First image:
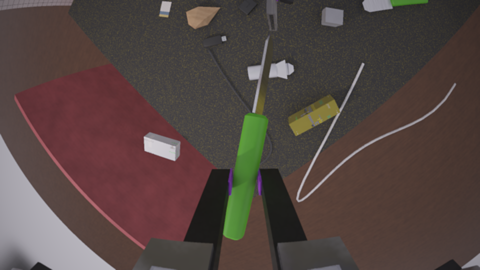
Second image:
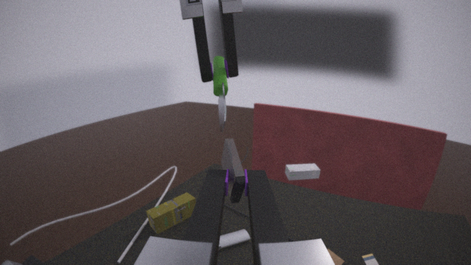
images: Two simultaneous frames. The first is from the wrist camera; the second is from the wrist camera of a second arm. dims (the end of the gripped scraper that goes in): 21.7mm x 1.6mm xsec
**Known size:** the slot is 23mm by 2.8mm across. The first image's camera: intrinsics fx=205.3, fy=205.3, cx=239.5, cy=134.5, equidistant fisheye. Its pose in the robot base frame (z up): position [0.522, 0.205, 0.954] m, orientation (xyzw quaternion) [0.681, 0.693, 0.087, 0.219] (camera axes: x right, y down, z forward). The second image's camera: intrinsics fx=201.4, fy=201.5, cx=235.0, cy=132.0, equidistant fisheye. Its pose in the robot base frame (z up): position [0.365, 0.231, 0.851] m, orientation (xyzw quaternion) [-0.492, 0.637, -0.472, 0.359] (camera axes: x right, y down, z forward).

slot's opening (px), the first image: x=272, y=22
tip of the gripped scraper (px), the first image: x=271, y=38
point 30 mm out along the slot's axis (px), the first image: x=271, y=58
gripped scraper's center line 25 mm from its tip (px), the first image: x=265, y=71
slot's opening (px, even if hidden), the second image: x=226, y=150
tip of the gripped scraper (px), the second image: x=223, y=126
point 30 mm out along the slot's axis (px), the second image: x=219, y=125
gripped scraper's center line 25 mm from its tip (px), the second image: x=222, y=108
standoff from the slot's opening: 18 mm
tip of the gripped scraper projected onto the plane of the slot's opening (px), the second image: x=228, y=143
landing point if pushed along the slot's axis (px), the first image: x=271, y=17
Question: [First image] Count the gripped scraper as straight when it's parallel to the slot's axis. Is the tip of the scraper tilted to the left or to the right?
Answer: The tip is tilted to the right.
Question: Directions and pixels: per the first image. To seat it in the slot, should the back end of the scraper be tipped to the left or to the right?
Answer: right
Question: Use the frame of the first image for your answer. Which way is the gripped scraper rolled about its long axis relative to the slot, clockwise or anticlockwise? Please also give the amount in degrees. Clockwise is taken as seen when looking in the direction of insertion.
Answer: 4 degrees anticlockwise
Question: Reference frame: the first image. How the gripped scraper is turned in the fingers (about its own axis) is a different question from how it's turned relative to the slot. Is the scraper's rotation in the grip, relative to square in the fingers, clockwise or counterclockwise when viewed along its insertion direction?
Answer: Counterclockwise
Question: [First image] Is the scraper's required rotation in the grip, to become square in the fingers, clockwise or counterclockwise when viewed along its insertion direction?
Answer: Clockwise
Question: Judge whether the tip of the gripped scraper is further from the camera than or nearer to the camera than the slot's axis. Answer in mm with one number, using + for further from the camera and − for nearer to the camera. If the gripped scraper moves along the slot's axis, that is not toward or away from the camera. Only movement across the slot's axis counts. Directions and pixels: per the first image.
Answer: -8
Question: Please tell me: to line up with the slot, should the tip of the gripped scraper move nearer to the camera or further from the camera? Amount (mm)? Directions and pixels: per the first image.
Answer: 8 mm further
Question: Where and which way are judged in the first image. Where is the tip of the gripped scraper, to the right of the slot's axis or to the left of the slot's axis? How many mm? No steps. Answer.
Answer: 1 mm left
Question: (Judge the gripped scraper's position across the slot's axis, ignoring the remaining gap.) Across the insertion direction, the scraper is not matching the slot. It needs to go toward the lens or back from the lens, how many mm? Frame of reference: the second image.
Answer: Back from the lens, 8 mm.
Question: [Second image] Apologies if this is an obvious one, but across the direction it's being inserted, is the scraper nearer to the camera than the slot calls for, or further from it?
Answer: nearer
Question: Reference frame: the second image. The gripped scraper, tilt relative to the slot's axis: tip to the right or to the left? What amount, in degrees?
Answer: 7 degrees left
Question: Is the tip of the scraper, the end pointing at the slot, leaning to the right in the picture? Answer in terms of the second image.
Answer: No
